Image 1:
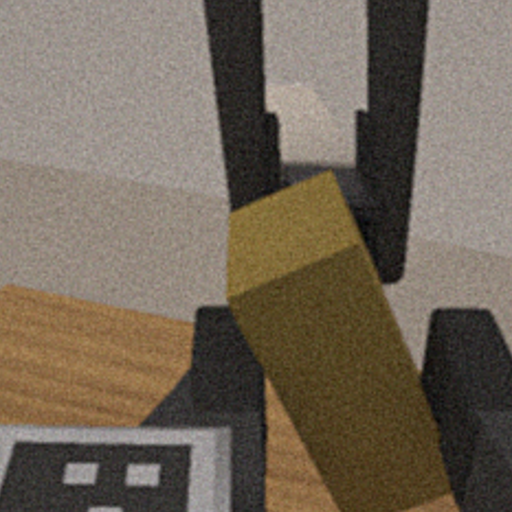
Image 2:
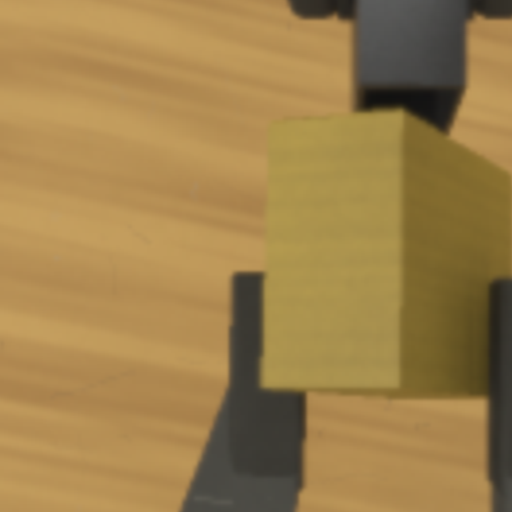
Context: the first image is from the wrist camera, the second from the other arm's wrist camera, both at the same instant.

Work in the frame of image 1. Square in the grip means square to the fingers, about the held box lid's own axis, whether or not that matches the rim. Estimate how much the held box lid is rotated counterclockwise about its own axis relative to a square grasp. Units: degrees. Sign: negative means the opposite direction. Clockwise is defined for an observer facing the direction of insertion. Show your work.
Across its leading end, its midline runs from (282, 319) to (379, 279)
Square in the fingers, that would run from (277, 298) to (382, 300)
So it's rolled about 26° counterclockwise
=> +26

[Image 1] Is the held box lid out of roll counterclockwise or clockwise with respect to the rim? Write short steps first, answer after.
Across its leading end, its midline runs from (282, 319) to (379, 279)
Matched to the rim, that would run from (277, 298) to (382, 300)
So it's rolled about 26° counterclockwise
=> Counterclockwise

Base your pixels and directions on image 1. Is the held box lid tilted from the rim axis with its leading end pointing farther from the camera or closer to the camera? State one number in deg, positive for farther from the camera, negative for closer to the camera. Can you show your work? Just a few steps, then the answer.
If it were straight, the held box lid would be seen about 24° from end-on
It's seen about 26° from end-on
Its tail end leans 26 - 24 = 2° farther from the camera, so its leading end points closer to the camera
=> -2

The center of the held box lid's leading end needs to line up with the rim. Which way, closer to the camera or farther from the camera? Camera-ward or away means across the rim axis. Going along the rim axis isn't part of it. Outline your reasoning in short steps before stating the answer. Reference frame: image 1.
Image 1: leading end at (330, 299), rim at (330, 308)
Image 2: leading end at (401, 148), rim at (403, 123)
Let g be the gap along the axis, d the offset away from image 1's camera, and s the offset to the right in image 1
s ≈ 0.4 mm
In image 1 it looks -1.1 mm out along the axis: 0.41 g + 0.91 d = -1.1
In image 2 it looks 2.5 mm out along the axis: 0.97 g + 0.25 d - 0.06 s = 2.5
Solving: g = 3.3 mm, d = -2.7 mm
=> Farther
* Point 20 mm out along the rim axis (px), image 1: (348, 377)
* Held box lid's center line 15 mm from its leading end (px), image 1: (343, 354)
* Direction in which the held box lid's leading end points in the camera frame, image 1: [-0.05, -0.46, 0.89]
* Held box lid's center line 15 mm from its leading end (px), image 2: (399, 291)
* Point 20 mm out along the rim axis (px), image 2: (403, 309)
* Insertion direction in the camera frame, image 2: [0.00, -0.98, 0.18]
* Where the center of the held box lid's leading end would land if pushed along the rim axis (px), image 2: (401, 117)
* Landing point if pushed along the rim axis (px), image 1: (327, 289)
